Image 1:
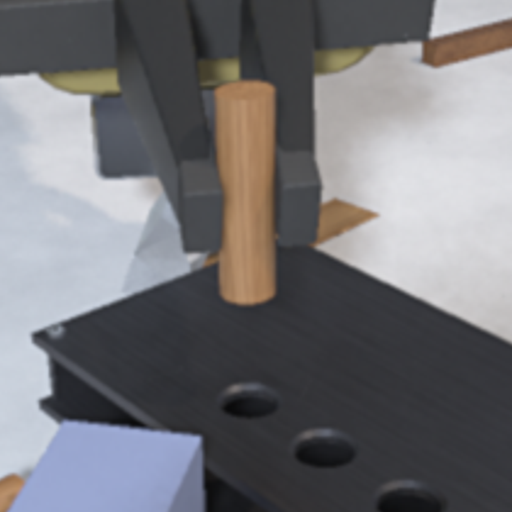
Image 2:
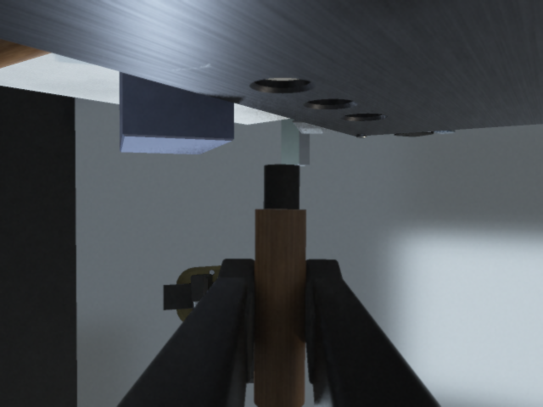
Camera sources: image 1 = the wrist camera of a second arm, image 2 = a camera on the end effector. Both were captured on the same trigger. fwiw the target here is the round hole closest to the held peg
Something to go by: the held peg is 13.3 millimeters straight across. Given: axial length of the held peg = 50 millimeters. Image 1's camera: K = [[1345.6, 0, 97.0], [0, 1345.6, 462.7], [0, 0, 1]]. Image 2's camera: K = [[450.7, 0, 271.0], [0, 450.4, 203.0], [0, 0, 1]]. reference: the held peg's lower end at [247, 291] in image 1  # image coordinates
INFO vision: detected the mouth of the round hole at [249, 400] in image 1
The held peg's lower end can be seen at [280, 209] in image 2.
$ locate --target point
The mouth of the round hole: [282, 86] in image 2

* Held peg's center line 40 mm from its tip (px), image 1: [245, 132]
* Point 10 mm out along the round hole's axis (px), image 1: [249, 367]
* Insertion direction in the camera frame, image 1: [0.07, 0.82, 0.57]
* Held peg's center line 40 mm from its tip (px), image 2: [279, 363]
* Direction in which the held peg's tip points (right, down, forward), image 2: [0.01, -1.00, 0.00]
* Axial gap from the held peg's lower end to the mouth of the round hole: 31.8 mm
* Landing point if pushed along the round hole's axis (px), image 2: [281, 86]
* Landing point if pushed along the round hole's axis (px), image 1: [248, 401]
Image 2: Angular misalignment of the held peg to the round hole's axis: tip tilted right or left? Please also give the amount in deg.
Right, 0.2°
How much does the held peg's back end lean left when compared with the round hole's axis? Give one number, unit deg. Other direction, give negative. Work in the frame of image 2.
0.2
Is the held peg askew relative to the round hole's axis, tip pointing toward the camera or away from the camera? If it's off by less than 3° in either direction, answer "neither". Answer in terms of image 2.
neither
